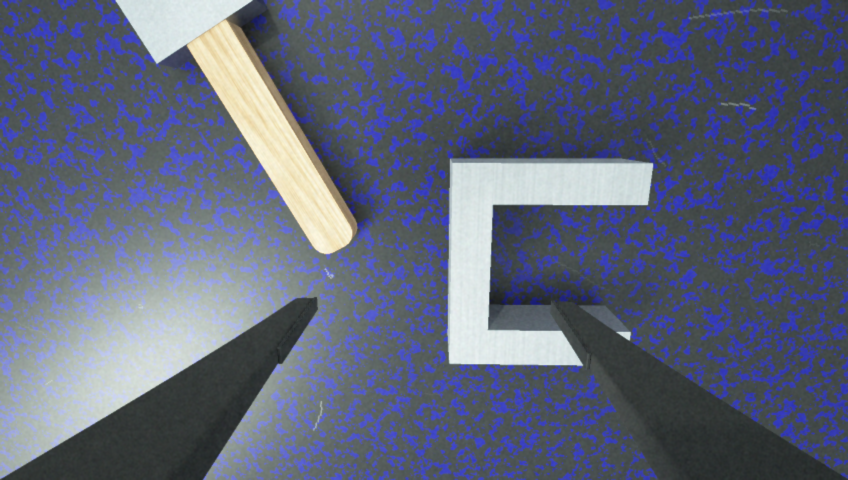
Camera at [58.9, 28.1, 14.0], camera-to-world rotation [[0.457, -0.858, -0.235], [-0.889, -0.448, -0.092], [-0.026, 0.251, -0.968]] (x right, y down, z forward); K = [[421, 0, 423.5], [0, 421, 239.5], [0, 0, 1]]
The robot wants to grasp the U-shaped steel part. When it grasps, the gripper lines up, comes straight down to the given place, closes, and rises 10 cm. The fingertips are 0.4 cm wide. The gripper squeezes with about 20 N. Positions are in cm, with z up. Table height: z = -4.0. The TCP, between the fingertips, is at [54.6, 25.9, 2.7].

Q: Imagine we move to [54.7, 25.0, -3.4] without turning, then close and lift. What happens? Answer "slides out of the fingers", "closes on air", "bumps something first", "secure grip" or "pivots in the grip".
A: secure grip
